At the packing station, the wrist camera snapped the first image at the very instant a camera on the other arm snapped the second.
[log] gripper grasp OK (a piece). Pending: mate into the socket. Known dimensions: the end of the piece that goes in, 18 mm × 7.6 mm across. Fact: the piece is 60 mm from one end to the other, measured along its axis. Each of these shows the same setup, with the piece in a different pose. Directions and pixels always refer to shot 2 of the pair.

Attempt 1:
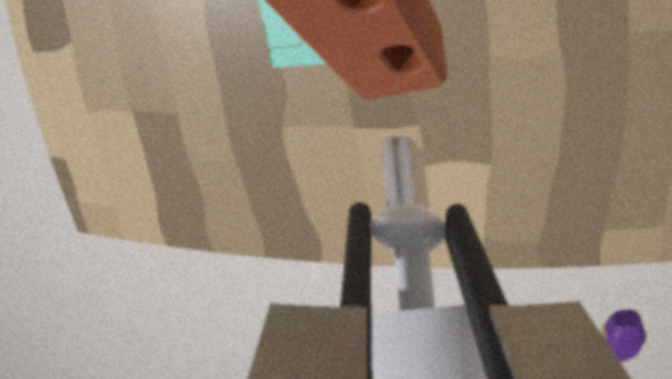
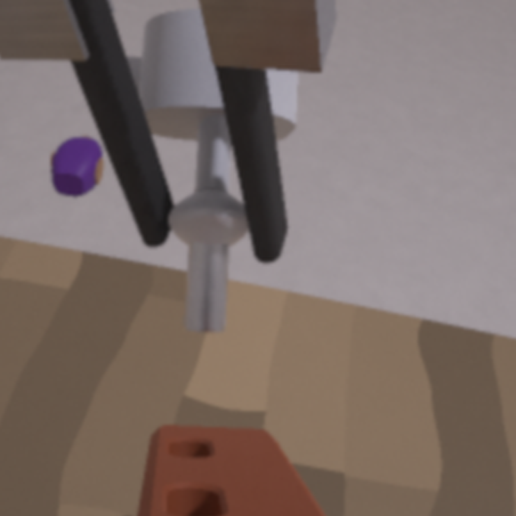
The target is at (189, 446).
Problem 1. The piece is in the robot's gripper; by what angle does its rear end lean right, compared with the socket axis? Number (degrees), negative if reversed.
0.0
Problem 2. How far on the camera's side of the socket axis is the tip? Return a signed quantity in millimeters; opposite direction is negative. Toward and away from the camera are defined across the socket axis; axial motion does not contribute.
+2.9
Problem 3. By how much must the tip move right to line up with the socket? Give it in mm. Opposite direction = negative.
-1.6
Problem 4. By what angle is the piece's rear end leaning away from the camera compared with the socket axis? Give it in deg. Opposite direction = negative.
-0.1

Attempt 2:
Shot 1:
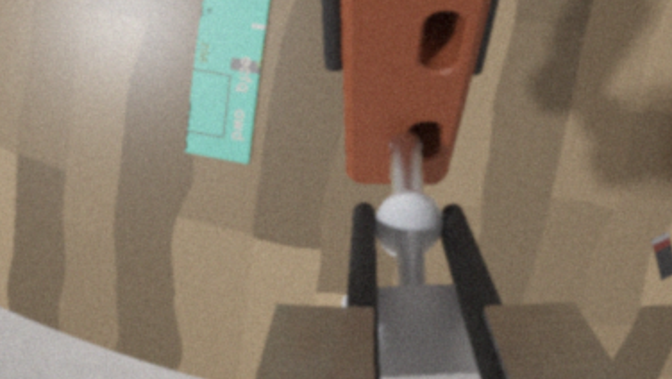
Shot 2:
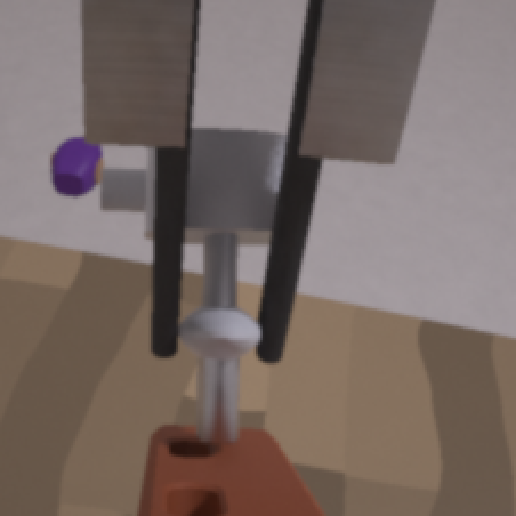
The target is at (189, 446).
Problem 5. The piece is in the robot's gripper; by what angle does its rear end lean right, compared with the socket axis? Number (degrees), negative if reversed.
-1.9
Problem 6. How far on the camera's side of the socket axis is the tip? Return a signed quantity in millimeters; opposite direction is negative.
0.0
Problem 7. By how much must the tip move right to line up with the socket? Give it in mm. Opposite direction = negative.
-5.3
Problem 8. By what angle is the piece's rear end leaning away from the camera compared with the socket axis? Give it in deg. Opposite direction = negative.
+1.8

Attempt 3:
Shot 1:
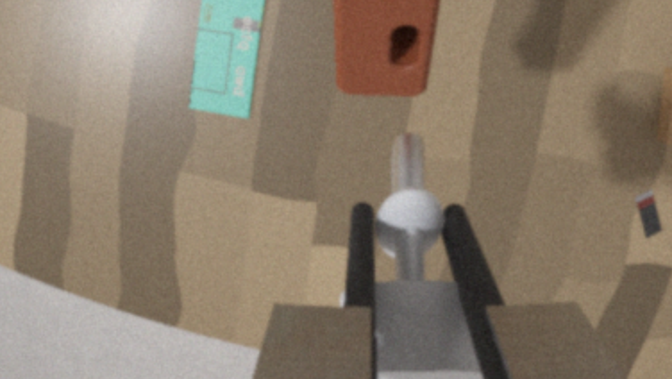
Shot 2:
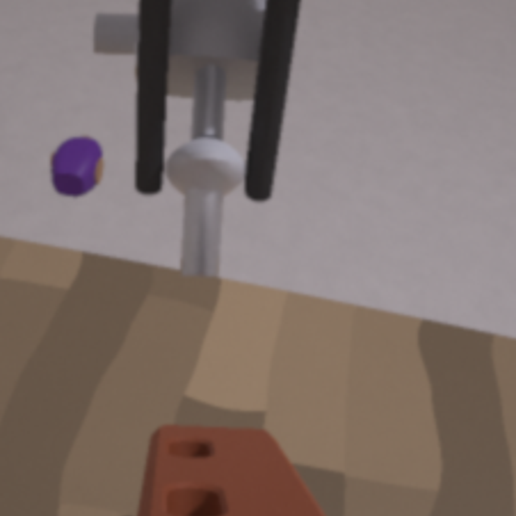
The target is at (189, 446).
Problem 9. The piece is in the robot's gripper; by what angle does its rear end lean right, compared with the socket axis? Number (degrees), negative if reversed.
0.0
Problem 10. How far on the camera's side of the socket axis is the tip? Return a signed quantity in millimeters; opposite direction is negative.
0.0
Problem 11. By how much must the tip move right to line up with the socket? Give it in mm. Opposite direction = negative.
0.0
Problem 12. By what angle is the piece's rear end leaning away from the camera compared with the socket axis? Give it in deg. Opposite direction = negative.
0.0

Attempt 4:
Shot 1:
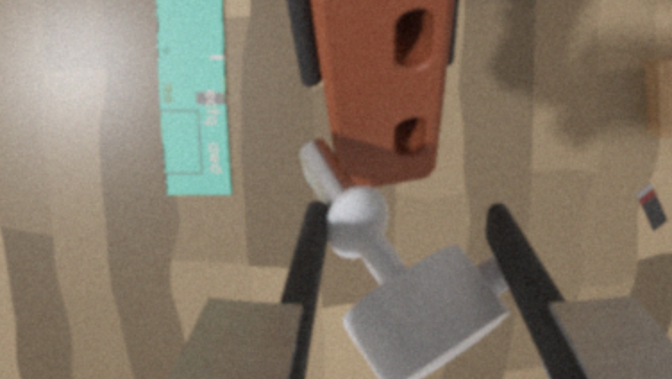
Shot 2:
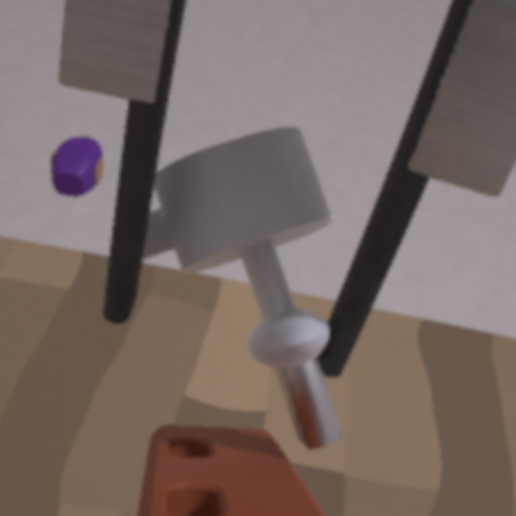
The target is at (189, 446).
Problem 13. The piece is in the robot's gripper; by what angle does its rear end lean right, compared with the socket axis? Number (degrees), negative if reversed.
-22.1
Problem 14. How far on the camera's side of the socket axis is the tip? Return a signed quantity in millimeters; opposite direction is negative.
+1.4
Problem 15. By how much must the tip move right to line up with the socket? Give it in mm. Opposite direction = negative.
-26.5
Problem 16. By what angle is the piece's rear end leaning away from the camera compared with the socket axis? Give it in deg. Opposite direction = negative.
+1.1
